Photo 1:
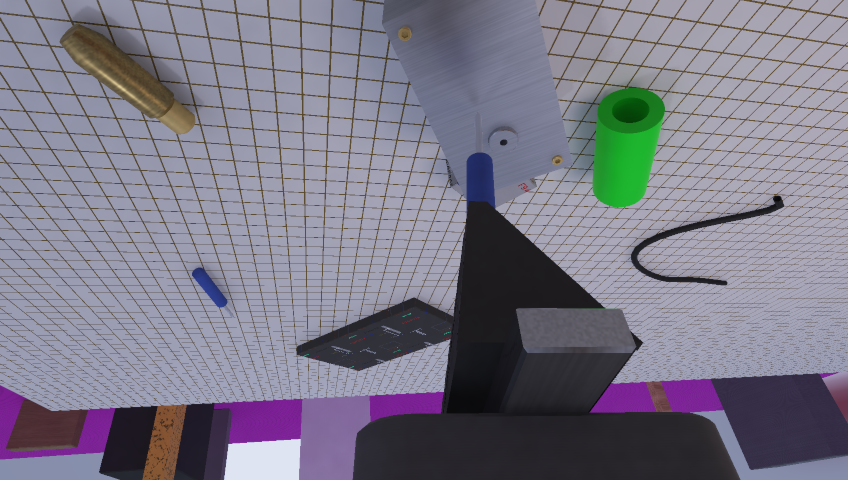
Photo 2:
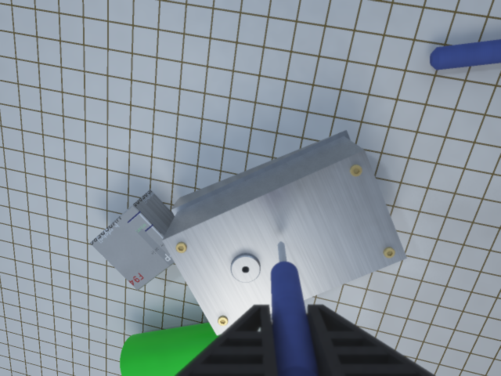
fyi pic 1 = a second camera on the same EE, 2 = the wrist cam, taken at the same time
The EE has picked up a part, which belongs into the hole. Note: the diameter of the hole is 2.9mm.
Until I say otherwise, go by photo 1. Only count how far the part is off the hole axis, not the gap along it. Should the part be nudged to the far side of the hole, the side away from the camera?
Yes
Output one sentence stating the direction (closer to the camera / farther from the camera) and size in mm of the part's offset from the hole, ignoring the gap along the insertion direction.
The part is 16.2 mm closer to the camera.
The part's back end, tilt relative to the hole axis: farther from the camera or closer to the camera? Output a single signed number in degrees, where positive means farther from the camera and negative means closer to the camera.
1
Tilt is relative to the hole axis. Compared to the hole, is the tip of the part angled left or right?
Right.
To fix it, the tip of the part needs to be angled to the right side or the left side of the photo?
It needs to be angled to the left side.
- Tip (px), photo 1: [477, 111]
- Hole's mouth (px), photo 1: [503, 142]
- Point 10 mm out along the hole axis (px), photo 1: [507, 158]
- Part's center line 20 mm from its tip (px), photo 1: [478, 145]
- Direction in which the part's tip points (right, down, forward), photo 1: [0.06, -0.75, 0.66]
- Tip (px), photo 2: [280, 241]
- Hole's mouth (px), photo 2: [245, 269]
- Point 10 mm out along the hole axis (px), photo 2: [245, 283]
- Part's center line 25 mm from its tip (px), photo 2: [283, 268]
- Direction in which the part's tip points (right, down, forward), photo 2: [0.04, -0.20, 0.98]
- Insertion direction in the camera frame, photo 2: [0.00, -0.28, 0.96]
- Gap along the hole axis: 0.2 mm
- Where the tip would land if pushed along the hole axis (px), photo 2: [280, 241]
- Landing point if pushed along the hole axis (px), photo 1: [477, 111]
